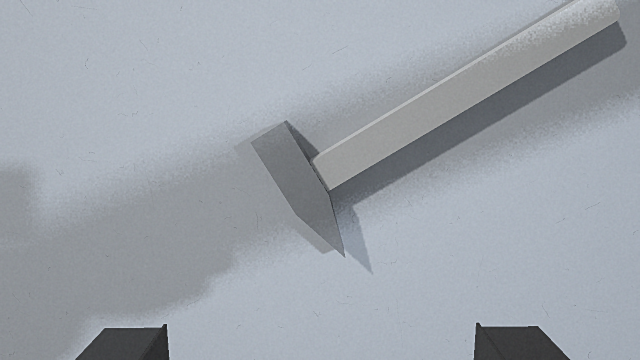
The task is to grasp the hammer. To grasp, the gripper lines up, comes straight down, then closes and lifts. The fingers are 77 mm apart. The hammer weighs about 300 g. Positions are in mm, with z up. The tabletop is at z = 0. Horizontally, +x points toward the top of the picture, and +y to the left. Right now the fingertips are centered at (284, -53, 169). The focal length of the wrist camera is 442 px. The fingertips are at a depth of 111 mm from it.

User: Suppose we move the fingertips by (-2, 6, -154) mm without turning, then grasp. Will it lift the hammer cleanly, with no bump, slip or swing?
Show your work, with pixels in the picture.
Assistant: Open fingertips: (246, 204) and (375, 204)
Their height above the table: 15 mm
Way in: clear.
The fingers overlap it by 7 mm from their tips.
Width at the pads: 27 mm
Once gripped, the pads press on it about 10° from head-on.
Weight: about 300 g
Center of mass: (319, 170), 21 mm horizontally from the middle of where it's gripped
The pads can hold that.
Answer: Yes
